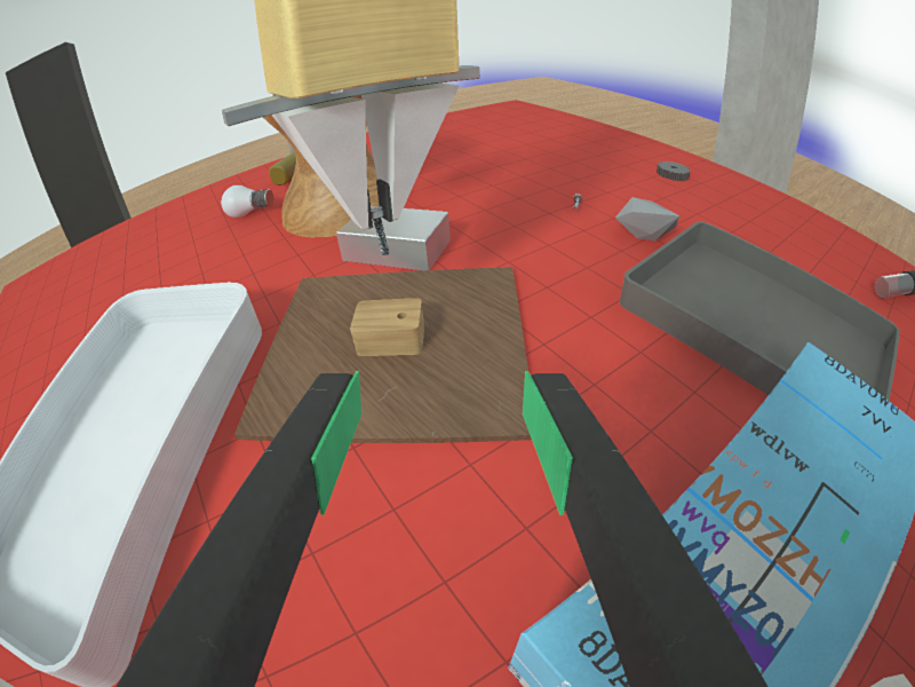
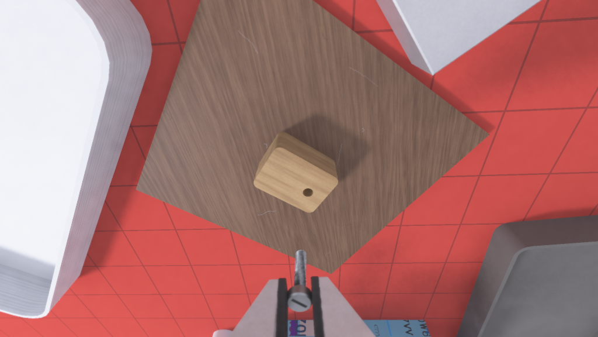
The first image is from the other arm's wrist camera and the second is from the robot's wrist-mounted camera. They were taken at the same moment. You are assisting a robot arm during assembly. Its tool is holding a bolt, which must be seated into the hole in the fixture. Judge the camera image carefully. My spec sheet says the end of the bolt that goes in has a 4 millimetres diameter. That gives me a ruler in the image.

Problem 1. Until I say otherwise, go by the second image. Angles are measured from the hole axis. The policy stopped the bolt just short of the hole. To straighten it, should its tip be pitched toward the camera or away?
Its tip should be pitched toward the camera.

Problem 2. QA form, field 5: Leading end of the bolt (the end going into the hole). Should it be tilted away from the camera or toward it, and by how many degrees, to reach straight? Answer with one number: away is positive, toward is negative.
-11°

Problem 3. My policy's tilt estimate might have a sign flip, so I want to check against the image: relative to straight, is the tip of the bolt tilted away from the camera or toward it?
The tip is tilted away from the camera.

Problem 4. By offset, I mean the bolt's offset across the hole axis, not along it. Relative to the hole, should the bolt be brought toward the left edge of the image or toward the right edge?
It should be brought toward the right edge.

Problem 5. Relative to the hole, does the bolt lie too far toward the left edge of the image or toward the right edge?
It lies too far toward the left edge.
